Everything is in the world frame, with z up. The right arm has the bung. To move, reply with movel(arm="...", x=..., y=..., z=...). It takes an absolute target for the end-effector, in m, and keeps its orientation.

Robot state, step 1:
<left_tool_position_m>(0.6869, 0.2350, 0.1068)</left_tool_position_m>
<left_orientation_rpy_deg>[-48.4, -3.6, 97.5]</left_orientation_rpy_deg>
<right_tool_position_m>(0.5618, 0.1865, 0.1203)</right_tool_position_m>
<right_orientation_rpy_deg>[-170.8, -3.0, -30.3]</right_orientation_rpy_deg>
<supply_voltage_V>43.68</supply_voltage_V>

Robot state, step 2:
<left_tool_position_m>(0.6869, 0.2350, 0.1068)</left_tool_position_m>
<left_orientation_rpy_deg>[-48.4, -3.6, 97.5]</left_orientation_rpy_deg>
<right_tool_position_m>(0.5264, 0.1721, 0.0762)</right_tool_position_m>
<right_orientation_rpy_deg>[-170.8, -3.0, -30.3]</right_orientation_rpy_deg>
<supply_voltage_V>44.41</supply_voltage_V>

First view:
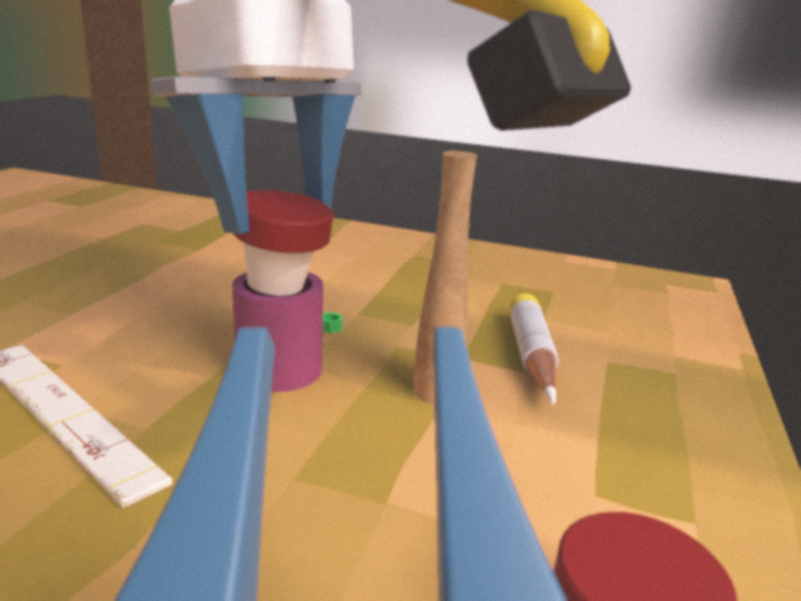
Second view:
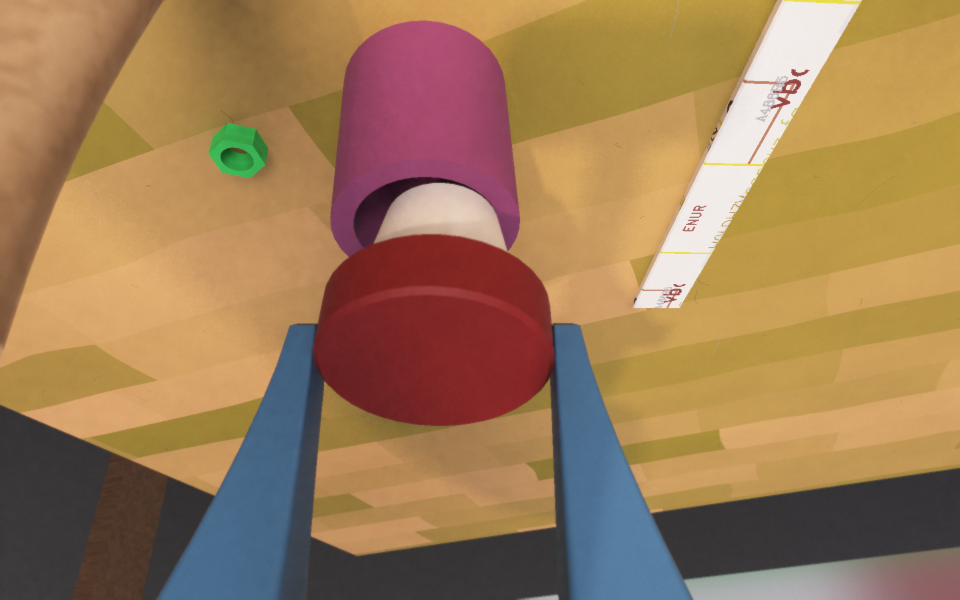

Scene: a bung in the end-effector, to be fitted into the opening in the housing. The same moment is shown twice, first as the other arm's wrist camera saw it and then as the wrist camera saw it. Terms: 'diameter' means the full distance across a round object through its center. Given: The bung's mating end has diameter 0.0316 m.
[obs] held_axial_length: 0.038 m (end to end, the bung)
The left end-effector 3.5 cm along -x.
movel(arm="left", x=0.6519, y=0.2350, z=0.1068)
